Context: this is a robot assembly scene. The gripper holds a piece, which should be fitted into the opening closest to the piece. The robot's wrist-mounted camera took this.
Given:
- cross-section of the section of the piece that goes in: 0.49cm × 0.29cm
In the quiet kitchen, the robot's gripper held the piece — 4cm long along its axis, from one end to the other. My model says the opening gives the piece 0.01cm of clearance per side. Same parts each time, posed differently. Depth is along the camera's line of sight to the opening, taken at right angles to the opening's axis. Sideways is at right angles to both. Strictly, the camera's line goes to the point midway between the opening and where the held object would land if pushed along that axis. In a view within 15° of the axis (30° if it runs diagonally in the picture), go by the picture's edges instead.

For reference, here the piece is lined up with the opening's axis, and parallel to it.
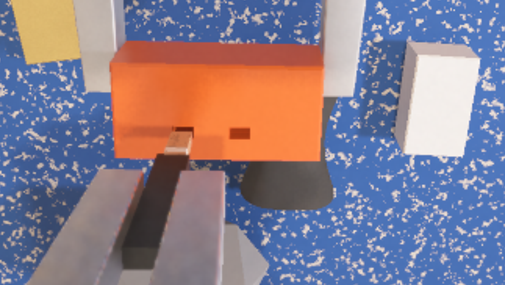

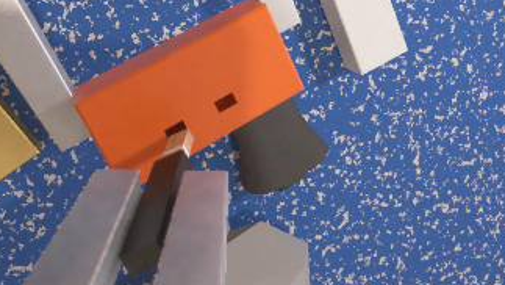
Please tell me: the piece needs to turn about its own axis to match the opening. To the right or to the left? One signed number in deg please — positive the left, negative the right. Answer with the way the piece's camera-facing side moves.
-2

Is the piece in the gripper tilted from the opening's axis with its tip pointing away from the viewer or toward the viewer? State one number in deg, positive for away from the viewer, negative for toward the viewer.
-2

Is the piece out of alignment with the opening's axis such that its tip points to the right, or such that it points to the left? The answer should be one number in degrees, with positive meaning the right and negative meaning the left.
21

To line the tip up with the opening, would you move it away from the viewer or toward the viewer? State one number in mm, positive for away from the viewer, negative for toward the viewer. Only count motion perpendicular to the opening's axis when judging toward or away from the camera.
-1.4

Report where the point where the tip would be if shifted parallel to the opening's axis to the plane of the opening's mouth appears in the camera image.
(180, 134)

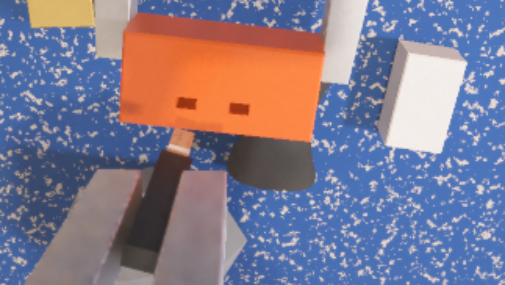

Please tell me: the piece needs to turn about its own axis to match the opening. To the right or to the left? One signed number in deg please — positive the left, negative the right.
11

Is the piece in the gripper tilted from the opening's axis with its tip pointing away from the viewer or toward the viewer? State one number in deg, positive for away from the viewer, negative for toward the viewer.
0

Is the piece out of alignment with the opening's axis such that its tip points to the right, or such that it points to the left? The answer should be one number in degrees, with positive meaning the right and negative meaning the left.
1

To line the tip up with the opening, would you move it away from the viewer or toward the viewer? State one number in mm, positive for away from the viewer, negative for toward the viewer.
-2.5

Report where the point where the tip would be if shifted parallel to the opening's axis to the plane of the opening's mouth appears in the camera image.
(190, 113)

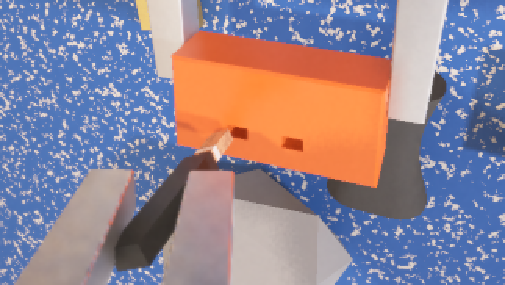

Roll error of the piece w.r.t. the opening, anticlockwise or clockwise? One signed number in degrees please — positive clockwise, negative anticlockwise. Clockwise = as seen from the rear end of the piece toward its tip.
-27

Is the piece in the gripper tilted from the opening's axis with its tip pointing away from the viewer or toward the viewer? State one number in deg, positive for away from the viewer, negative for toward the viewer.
2

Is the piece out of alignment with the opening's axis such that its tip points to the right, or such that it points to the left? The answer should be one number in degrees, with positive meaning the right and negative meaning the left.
1

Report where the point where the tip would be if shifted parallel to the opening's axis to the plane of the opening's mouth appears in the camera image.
(226, 130)

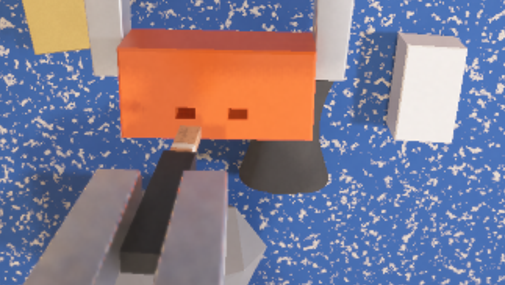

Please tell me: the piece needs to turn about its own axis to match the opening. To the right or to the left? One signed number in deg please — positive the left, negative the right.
0

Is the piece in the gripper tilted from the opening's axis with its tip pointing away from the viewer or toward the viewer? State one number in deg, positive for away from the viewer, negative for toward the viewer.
-5

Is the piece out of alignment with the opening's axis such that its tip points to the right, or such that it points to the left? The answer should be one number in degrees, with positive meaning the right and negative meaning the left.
3

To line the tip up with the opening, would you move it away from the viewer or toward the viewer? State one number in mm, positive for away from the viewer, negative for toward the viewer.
2.4

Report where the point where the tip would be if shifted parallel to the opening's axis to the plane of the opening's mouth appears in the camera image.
(197, 108)
